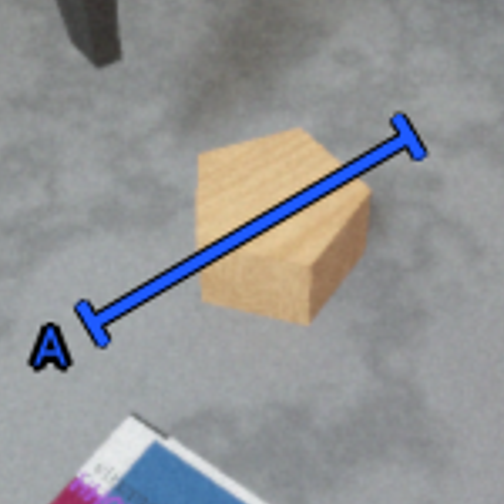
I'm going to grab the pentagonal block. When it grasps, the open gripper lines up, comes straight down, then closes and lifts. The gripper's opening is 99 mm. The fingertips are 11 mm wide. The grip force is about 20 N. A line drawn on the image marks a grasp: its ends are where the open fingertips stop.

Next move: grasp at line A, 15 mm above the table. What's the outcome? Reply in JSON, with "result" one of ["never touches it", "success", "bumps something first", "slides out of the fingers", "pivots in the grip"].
{"result": "success"}
